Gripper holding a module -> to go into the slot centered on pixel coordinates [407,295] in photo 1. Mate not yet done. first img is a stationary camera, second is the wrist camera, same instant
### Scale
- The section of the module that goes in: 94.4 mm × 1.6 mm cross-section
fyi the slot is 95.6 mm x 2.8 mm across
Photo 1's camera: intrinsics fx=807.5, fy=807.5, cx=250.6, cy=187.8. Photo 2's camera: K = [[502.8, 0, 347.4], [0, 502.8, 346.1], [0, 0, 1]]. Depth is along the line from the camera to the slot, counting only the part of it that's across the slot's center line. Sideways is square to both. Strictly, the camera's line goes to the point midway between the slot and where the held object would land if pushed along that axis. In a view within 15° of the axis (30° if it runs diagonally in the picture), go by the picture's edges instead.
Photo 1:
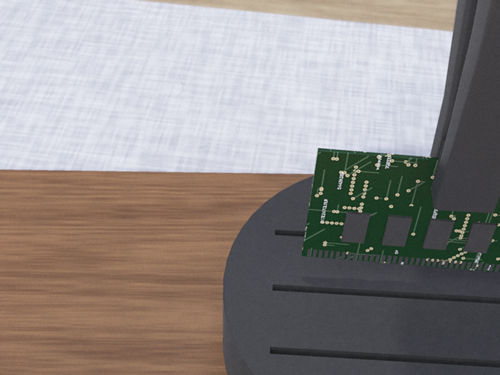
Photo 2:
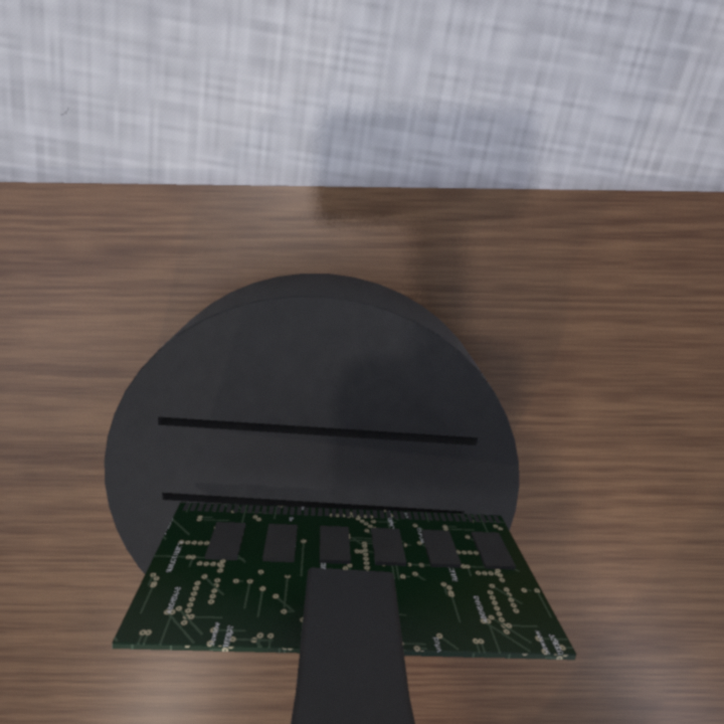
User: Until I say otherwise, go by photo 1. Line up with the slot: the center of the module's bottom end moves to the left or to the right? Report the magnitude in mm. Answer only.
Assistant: left, 6.6 mm
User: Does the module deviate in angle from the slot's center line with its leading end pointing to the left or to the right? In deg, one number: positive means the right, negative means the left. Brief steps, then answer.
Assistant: Leading end at (435,265)
20 mm back along its center line: (448,225)
If it were straight, that would be at (446,227)
The difference has a component of 1.1 px to the right
At about 3.08 px/mm, that's 1.1 / 3.08 = 0.4 mm
Its tail end leans asin(0.4 / 20) = 1° that way, so its leading end points to the left
Answer: -1
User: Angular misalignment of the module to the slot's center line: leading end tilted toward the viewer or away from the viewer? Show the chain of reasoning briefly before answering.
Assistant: Leading end at (435,265)
20 mm back along its center line: (448,225)
If it were straight, that would be at (446,227)
The difference has a component of 2.5 px away from the viewer
At about 2.12 px/mm, that's 2.5 / 2.12 = 1.2 mm
Its tail end leans asin(1.2 / 20) = 3° that way, so its leading end points toward the viewer
Answer: toward
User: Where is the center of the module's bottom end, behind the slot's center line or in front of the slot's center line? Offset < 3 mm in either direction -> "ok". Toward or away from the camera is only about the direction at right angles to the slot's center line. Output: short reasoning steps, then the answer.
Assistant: Photo 1: leading end at (435,265), slot at (407,295)
Photo 2: leading end at (343,510), slot at (314,505)
Let g be the gap along the axis, d the offset away from photo 1's camera, and s the offset to the right in photo 1
s ≈ 6.6 mm
In photo 1 it looks 12.7 mm out along the axis: 0.63 g + 0.77 d - 0.01 s = 12.7
In photo 2 it looks 0.8 mm out along the axis: 0.6 g - 0.77 d + 0.21 s = 0.8
Solving: g = 9.9 mm, d = 8.5 mm
Answer: behind
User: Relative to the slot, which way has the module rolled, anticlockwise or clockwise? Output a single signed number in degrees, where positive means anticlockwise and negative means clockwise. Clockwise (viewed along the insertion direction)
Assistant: 0
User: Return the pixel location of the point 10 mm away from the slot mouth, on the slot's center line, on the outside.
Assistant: (411,277)
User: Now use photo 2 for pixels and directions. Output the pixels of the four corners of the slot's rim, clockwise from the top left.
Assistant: (166,492), (460,510), (459,518), (166,500)
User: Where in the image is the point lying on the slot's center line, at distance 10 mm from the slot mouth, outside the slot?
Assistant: (312,526)
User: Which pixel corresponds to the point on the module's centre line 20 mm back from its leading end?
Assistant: (345,557)
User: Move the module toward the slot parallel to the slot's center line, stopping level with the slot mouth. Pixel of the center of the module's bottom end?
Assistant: (343,490)
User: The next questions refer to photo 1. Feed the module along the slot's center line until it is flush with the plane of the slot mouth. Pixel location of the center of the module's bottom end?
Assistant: (430,283)
